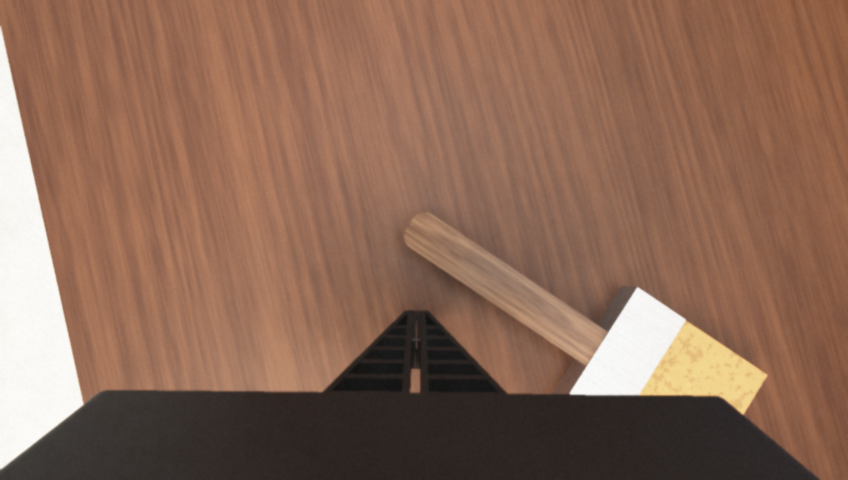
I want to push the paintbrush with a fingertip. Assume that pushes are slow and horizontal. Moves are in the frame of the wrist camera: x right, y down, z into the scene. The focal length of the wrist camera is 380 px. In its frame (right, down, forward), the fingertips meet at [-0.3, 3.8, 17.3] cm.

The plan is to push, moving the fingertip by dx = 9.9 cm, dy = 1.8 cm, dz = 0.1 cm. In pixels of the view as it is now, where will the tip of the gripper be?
[633, 361]

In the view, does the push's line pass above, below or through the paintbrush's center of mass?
Through it

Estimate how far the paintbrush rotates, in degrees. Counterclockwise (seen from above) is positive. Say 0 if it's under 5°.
0

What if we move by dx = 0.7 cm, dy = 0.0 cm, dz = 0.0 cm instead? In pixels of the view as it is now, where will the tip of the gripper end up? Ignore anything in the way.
[430, 323]

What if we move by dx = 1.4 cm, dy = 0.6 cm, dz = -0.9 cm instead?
[448, 341]
